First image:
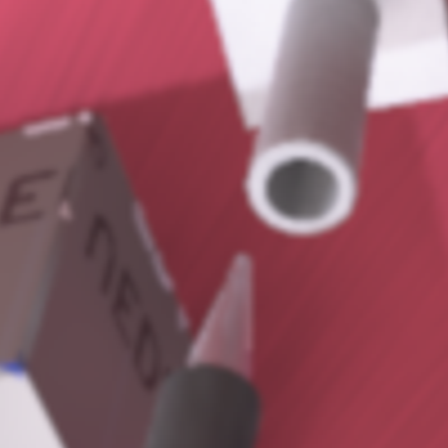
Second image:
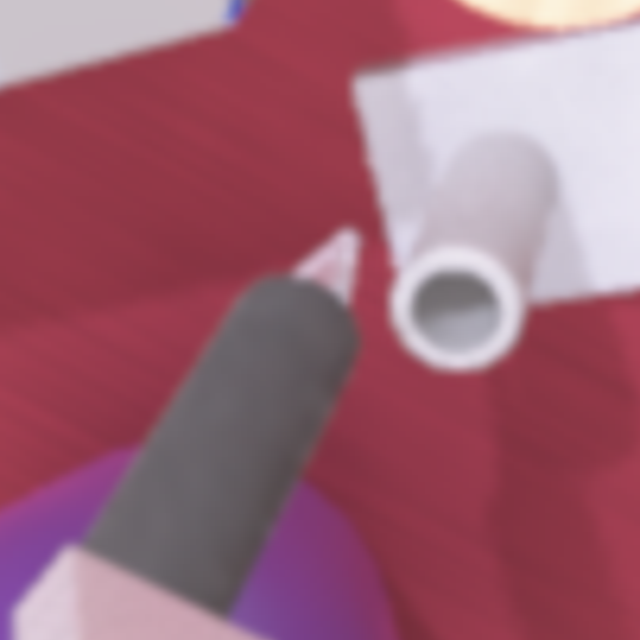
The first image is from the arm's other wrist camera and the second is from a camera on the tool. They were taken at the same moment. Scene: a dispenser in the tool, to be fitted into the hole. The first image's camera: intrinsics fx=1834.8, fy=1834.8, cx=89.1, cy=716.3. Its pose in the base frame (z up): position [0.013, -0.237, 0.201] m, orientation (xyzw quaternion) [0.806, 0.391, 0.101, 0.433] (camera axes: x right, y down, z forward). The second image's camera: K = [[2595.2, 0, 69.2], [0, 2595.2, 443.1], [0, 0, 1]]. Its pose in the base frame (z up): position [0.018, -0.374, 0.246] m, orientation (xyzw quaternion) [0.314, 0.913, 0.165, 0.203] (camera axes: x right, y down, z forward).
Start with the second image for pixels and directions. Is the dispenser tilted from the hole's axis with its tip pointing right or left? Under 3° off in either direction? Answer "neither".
neither

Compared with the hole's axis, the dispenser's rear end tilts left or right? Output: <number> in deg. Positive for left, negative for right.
1

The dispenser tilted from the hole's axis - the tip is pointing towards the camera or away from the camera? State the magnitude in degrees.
away, 1°

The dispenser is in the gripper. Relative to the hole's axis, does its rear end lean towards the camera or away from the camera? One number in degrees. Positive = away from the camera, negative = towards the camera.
-1

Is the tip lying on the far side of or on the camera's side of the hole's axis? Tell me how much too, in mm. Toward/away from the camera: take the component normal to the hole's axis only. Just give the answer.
camera's side, 2 mm
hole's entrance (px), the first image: (301, 190)
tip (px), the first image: (244, 261)
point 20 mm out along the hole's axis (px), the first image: (280, 312)
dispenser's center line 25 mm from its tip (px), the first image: (207, 418)
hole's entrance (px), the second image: (455, 311)
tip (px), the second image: (348, 240)
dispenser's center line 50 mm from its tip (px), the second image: (212, 481)
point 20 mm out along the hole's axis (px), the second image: (421, 407)
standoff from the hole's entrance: 0 mm
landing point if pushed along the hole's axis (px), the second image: (348, 239)
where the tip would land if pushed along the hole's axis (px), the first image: (244, 260)

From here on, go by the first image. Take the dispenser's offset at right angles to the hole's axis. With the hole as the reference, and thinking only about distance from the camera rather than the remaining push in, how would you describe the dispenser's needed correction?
Closer to the camera

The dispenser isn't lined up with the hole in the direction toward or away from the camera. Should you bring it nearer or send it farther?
Nearer
